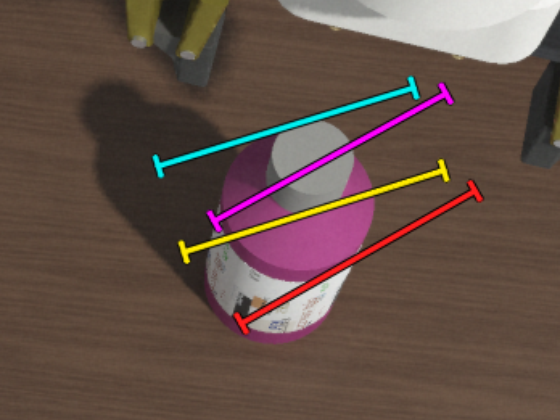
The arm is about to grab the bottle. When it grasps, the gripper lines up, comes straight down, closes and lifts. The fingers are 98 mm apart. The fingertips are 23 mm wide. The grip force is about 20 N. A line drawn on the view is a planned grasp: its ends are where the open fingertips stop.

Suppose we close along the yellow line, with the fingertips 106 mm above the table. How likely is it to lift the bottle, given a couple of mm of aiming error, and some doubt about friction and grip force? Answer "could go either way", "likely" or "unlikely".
likely
